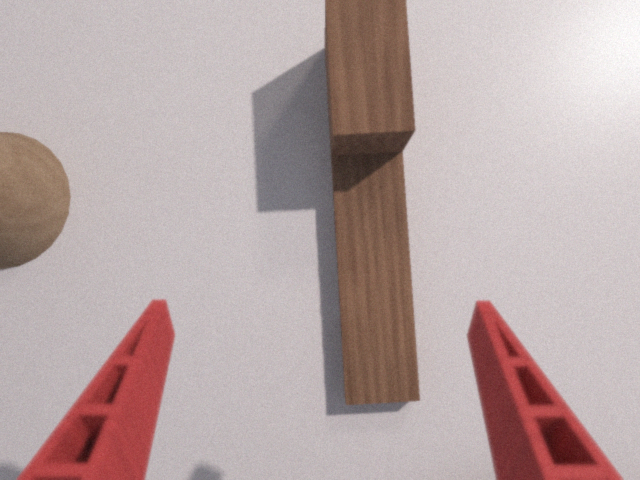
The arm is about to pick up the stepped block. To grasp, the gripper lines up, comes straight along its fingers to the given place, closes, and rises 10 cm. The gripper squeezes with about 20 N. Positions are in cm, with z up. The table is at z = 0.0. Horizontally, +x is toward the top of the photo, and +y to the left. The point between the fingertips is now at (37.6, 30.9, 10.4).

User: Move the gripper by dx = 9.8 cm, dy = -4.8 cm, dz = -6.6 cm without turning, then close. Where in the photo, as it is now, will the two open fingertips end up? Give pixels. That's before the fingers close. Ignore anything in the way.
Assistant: (354, 41) and (545, 41)

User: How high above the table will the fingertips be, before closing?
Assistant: 3.9 cm

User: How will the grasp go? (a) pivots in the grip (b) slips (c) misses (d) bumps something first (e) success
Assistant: d

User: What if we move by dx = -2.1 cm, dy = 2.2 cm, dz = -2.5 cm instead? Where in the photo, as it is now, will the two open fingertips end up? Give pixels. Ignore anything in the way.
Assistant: (116, 386) and (370, 387)

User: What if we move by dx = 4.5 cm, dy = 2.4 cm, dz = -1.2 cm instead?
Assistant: (95, 145) and (362, 146)
